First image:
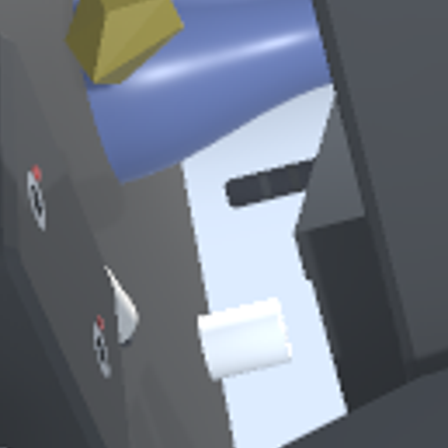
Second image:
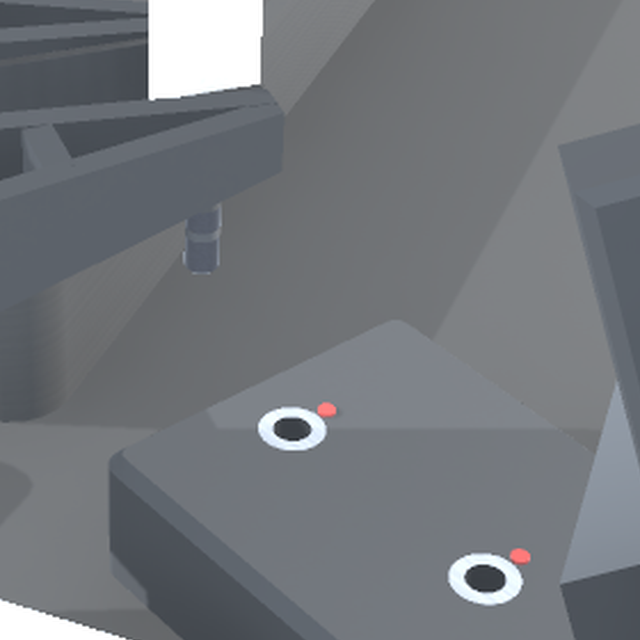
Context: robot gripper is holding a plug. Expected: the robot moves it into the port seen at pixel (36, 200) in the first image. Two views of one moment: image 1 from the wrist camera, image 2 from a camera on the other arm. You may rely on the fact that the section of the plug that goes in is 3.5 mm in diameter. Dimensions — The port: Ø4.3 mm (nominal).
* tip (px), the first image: (227,195)
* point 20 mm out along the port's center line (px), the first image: (190,161)
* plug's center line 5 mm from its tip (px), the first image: (268,185)
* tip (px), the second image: (201,267)
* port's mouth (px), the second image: (292,429)
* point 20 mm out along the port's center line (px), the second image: (299,278)
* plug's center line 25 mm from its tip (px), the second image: (205,49)
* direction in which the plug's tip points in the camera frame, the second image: [-0.05, 0.82, 0.57]
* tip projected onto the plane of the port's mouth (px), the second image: (198,452)
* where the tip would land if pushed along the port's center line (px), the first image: (31,244)
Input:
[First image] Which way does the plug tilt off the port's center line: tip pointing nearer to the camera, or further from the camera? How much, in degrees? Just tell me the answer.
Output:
0 deg
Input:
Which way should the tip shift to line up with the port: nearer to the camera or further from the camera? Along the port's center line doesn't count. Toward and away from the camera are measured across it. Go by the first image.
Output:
further
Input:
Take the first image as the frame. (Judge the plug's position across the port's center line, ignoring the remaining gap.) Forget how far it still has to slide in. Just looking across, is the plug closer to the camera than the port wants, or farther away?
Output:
closer
